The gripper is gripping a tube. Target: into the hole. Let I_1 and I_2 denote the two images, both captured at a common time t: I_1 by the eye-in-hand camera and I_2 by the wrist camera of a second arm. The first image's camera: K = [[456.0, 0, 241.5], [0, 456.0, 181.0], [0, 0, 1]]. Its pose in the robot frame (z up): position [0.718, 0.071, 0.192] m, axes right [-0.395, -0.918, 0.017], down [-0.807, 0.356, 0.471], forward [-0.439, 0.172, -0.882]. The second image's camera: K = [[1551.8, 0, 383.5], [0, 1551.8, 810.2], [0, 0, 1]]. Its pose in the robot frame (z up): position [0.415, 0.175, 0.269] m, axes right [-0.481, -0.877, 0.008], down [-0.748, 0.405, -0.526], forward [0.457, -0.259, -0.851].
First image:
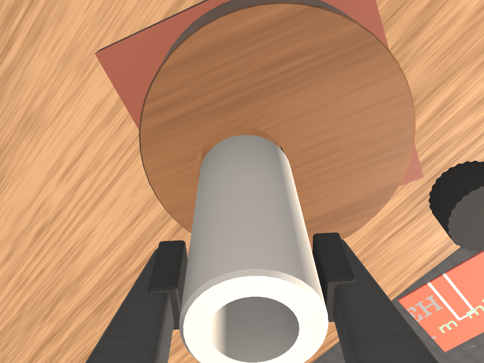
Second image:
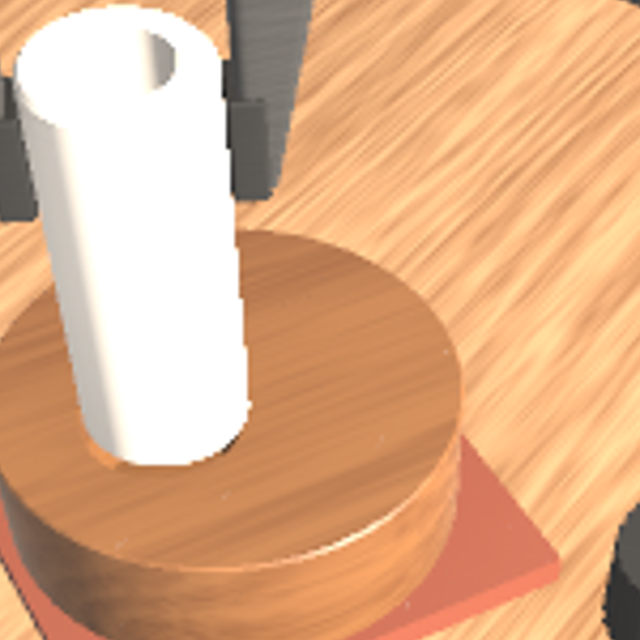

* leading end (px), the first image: (245, 177)
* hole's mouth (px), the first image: (241, 169)
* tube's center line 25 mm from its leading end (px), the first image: (247, 213)
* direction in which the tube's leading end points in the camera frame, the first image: [-0.02, -0.47, 0.88]
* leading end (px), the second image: (165, 405)
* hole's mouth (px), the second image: (161, 417)
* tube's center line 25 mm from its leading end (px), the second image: (151, 307)
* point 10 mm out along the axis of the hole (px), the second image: (155, 380)
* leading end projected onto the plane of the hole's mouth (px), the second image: (167, 420)
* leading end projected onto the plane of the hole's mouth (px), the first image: (245, 172)
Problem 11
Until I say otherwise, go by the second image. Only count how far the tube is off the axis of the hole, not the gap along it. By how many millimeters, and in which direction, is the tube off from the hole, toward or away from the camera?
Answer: 1.3 mm toward the camera
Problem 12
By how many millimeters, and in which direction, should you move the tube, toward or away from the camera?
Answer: 1.3 mm away from the camera
